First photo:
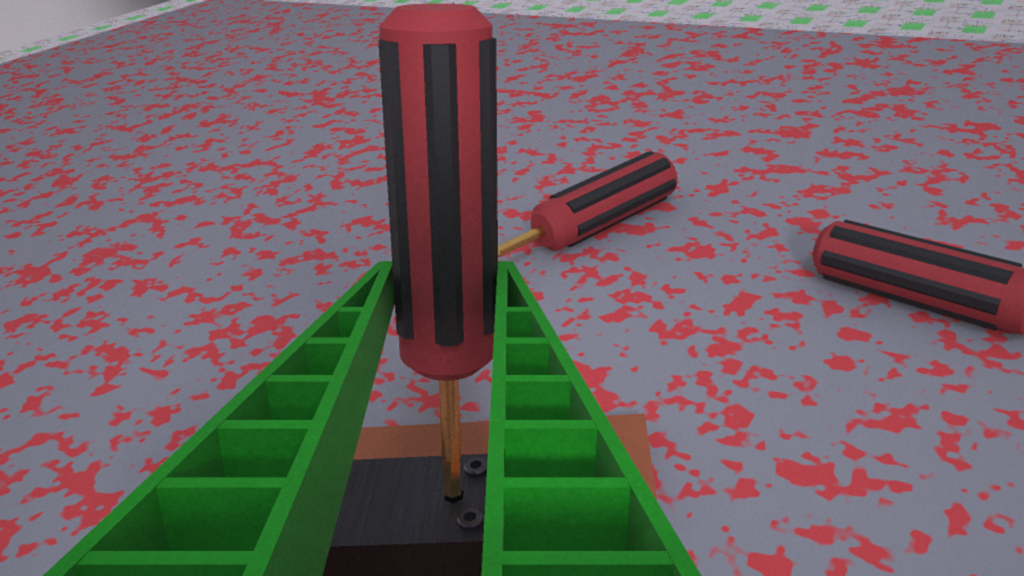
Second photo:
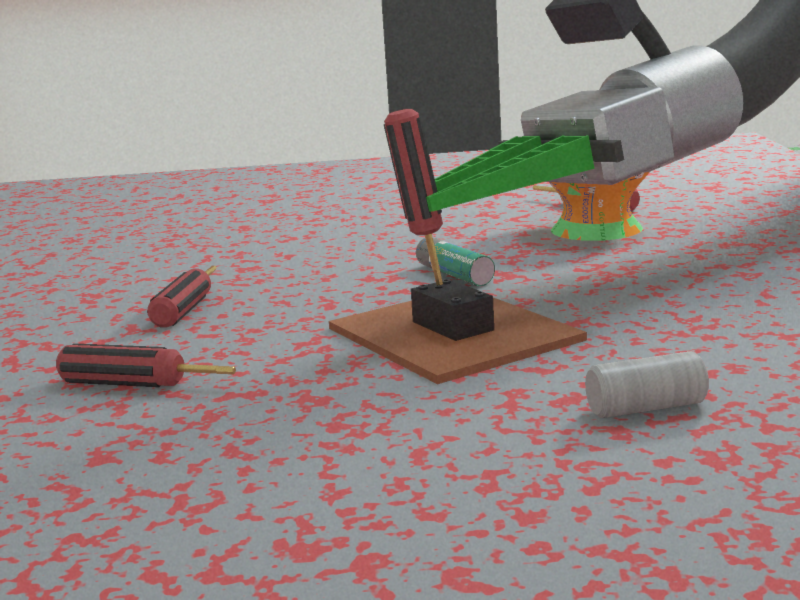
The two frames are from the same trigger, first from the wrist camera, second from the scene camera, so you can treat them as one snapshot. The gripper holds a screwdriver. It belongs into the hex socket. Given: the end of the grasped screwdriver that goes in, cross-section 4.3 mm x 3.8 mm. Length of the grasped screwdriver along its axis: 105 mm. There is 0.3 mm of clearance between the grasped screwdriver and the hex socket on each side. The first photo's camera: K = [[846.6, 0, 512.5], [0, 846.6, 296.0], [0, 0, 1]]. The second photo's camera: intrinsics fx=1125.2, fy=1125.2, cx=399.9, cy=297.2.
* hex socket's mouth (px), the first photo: (453, 495)
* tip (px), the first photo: (452, 492)
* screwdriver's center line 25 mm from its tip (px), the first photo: (449, 397)
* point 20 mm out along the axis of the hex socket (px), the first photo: (441, 428)
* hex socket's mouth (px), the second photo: (438, 287)
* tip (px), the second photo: (439, 284)
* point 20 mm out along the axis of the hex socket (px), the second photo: (437, 254)
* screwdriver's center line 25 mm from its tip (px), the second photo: (430, 244)
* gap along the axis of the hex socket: 2 mm
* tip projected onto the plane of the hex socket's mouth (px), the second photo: (439, 287)
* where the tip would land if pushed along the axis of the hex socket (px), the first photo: (453, 497)
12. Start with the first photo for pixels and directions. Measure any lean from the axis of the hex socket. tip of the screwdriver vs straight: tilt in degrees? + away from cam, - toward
-6°
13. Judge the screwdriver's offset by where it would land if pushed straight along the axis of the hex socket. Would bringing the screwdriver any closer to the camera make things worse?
Yes
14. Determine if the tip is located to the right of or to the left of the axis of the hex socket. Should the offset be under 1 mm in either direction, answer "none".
none
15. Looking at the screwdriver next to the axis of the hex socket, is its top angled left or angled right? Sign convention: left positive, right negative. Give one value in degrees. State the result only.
-7
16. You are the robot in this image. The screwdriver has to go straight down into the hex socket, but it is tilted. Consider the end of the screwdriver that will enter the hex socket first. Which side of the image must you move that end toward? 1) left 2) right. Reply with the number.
2
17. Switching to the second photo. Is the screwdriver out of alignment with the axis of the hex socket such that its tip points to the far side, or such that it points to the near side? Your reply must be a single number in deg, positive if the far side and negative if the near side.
0
